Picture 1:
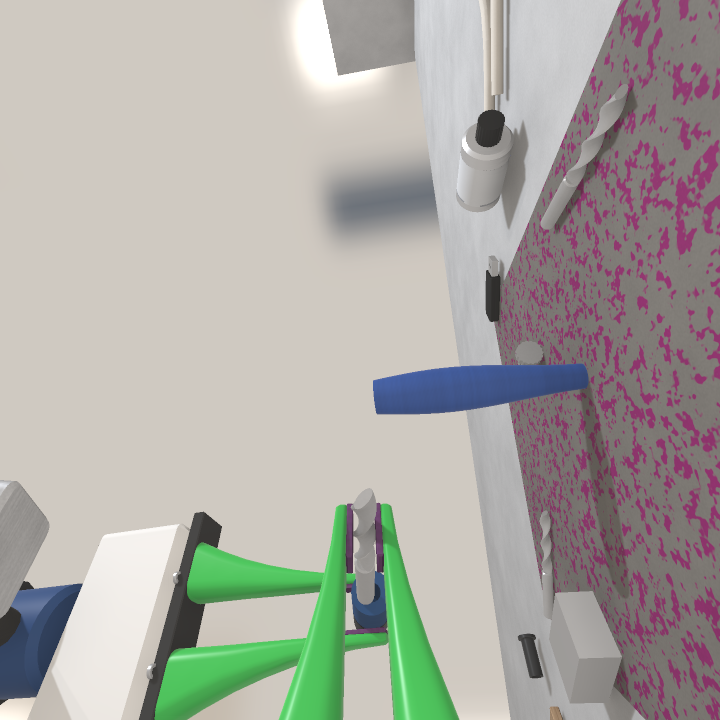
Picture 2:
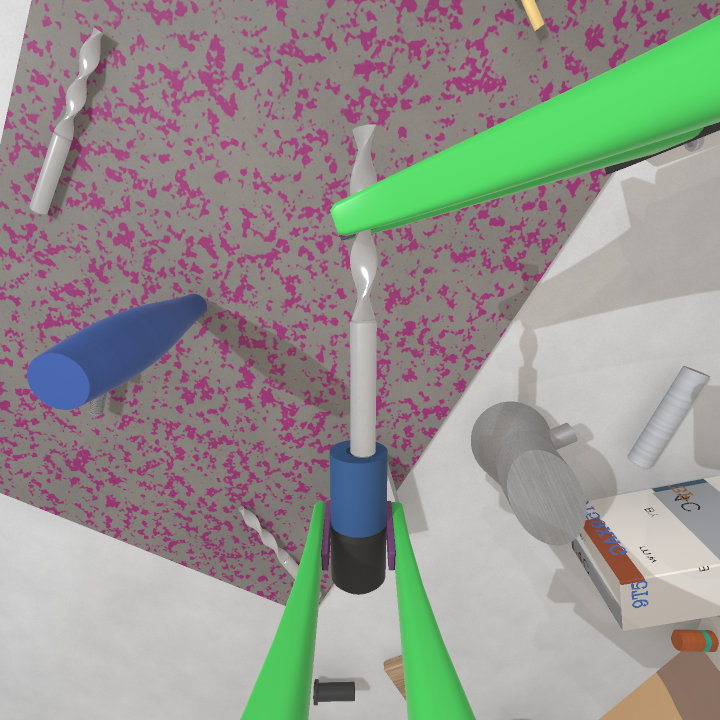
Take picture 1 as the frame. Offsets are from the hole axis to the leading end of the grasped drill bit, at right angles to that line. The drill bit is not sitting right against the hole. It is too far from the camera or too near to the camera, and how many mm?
Too near to the camera, by 1.1 mm.

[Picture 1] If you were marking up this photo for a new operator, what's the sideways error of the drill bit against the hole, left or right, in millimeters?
Left, 2.2 mm
